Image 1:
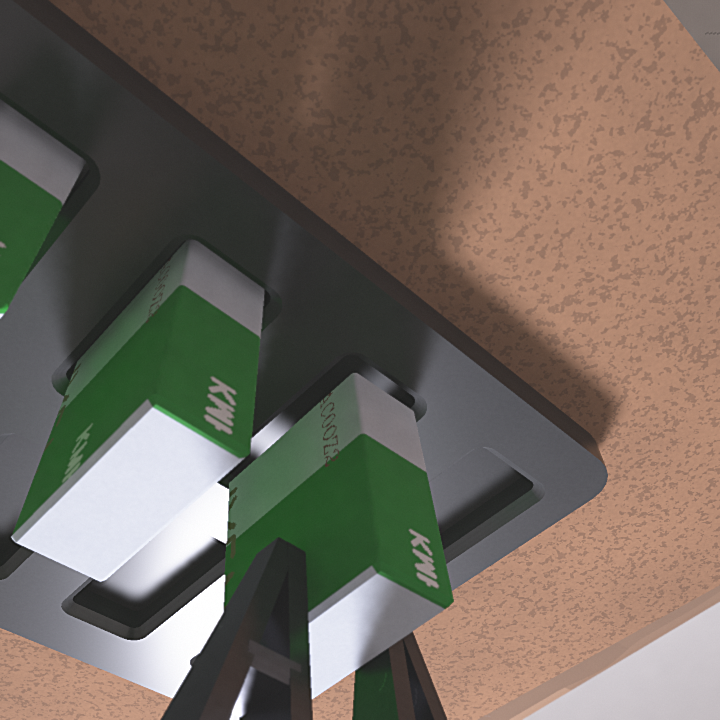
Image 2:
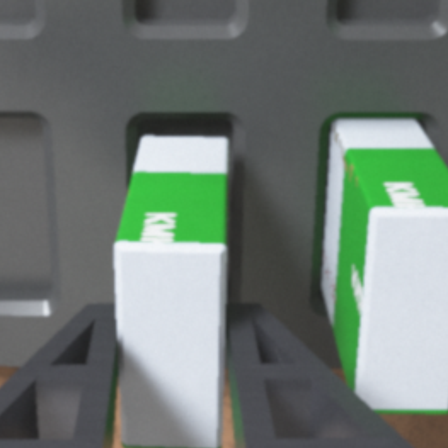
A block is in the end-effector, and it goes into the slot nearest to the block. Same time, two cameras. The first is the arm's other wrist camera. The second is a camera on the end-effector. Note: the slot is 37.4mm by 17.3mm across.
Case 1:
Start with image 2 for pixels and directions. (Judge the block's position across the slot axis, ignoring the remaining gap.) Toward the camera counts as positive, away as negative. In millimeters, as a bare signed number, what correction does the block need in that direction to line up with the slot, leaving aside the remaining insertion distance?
0.7
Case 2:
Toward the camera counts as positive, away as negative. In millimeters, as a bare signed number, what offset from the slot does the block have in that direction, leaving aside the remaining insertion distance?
-0.7
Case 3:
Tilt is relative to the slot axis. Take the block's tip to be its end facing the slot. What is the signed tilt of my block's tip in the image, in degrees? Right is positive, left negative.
2°
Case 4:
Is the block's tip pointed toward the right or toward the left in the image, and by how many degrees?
Toward the right, 2°
